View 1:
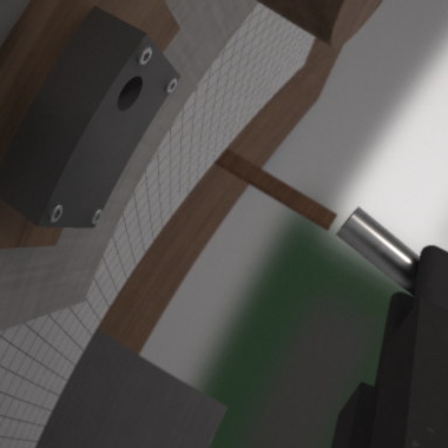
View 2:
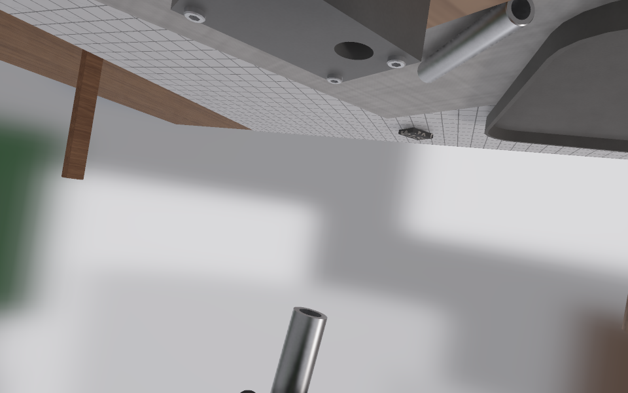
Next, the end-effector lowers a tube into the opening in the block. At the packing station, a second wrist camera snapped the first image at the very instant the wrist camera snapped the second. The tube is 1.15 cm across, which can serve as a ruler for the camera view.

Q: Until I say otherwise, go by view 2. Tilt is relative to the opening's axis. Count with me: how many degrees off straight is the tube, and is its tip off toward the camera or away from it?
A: 4 degrees, away from the camera.

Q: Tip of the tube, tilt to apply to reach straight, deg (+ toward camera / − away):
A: 4°

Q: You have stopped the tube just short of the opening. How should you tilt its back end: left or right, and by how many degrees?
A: Right, 7°

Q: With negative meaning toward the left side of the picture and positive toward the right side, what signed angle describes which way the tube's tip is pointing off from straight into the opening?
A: +7°

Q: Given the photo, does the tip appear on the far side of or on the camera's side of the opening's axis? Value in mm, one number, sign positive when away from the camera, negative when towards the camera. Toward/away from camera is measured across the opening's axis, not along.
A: +2.8

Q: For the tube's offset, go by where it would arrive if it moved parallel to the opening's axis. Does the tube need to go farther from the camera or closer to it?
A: Closer to the camera, by 2.8 mm.

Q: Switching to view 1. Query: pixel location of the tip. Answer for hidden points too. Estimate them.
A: (347, 220)

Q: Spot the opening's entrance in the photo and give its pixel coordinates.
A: (130, 93)

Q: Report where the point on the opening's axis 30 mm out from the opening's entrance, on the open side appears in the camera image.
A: (198, 134)

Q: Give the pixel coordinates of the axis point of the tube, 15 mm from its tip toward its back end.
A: (383, 249)

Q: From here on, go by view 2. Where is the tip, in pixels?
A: (310, 312)

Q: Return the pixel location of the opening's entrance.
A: (353, 51)

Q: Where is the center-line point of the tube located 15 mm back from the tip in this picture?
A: (297, 358)

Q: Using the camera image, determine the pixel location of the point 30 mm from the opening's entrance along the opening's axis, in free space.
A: (339, 143)

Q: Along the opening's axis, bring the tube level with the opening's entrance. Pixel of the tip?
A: (349, 54)

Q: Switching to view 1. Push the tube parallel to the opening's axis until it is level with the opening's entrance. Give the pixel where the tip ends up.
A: (134, 93)
